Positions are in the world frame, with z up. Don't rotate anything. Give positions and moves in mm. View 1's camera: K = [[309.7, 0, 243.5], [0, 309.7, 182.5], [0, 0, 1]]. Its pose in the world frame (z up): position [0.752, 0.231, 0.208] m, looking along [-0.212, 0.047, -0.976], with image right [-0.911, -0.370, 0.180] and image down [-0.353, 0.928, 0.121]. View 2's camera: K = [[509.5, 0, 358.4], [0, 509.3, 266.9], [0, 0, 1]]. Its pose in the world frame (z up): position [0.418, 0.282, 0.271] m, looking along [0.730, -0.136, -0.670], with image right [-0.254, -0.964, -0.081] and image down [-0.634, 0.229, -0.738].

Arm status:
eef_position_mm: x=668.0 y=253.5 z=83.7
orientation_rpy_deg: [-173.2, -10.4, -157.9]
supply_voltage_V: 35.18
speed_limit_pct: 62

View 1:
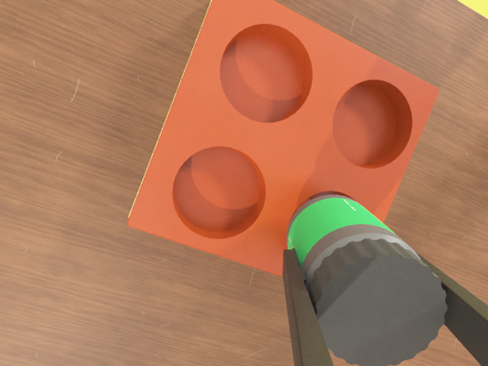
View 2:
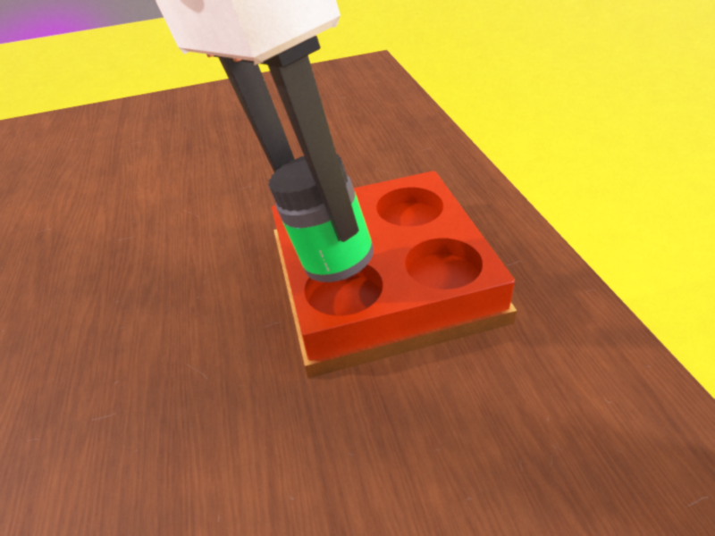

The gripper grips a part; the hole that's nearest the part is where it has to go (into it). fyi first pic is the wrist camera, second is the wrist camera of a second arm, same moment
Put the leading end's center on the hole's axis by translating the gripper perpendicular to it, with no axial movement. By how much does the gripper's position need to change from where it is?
x=-8.4 y=1.2 z=0.0
